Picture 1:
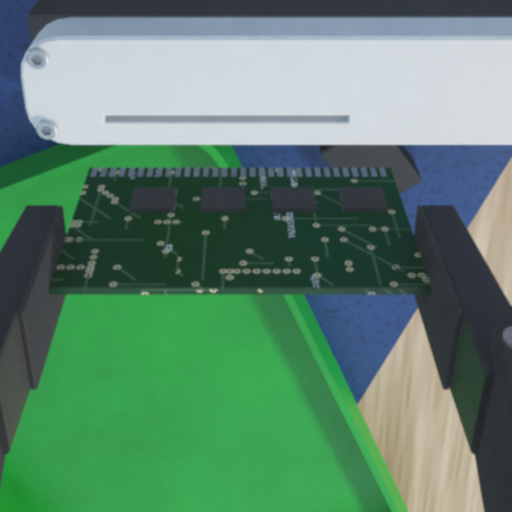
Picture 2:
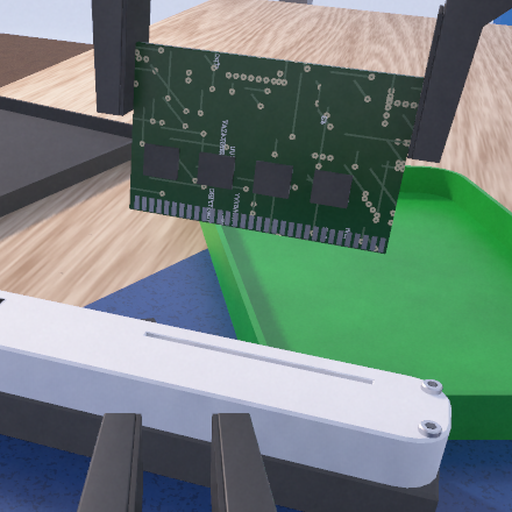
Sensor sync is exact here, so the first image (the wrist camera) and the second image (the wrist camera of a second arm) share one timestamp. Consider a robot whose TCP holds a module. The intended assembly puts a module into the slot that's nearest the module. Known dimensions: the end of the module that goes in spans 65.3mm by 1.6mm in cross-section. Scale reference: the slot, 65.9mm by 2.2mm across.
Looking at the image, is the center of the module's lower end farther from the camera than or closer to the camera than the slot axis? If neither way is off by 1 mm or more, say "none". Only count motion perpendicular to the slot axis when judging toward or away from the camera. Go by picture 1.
closer

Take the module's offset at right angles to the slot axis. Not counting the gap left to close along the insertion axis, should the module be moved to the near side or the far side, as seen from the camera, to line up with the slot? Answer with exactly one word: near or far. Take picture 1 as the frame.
far

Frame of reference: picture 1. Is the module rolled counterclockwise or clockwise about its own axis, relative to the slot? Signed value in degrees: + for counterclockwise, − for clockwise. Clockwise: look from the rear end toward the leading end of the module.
0

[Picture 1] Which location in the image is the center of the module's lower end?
[240, 170]

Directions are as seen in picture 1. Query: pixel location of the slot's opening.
[226, 119]

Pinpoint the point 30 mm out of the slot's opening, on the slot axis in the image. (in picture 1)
[224, 176]

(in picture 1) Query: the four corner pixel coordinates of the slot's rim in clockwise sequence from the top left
[106, 115], [346, 115], [346, 122], [106, 122]

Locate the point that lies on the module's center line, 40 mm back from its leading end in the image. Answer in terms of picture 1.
[240, 288]

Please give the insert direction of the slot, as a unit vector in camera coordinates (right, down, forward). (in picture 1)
[0.00, -0.47, 0.88]

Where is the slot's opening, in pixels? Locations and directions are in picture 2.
[255, 356]

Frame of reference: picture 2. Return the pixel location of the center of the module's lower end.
[253, 230]

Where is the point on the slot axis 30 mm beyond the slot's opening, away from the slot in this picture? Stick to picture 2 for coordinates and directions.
[268, 259]

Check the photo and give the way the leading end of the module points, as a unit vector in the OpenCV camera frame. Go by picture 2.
[-0.07, 0.86, 0.50]

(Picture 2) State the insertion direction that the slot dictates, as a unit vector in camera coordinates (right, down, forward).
[-0.07, 0.86, 0.50]

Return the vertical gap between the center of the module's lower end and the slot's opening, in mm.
40.8 mm

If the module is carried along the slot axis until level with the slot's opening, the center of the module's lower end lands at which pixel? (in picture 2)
[236, 368]

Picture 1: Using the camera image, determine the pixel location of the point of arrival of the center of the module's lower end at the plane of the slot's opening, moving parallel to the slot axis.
[240, 91]

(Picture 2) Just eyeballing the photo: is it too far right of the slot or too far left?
It's too far left.

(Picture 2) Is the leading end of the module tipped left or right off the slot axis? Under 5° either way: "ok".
ok
